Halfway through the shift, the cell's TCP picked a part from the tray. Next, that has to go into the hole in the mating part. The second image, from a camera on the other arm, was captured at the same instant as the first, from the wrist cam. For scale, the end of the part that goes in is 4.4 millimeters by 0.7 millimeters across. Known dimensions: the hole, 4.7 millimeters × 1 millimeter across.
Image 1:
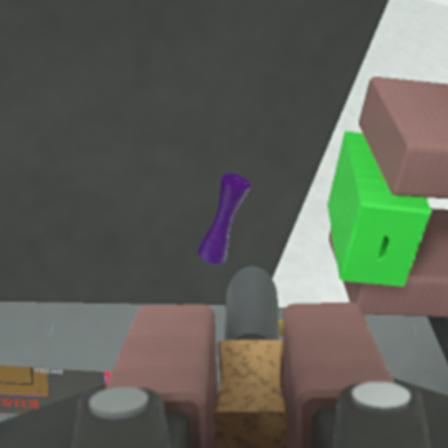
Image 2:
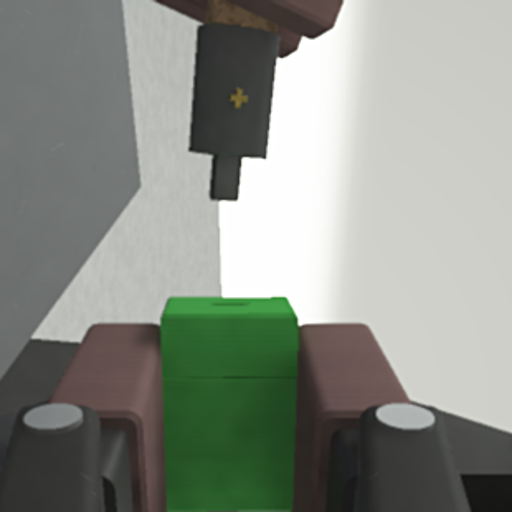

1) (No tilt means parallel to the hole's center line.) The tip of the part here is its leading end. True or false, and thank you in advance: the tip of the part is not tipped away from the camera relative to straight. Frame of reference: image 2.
True
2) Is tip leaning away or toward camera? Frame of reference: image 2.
toward
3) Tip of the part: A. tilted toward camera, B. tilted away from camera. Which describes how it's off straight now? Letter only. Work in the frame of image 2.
A
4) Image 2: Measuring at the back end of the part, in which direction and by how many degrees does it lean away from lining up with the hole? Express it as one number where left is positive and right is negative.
-5°
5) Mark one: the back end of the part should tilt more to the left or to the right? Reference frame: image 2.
left
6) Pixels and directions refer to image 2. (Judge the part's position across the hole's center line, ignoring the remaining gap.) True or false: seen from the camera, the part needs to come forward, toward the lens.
True
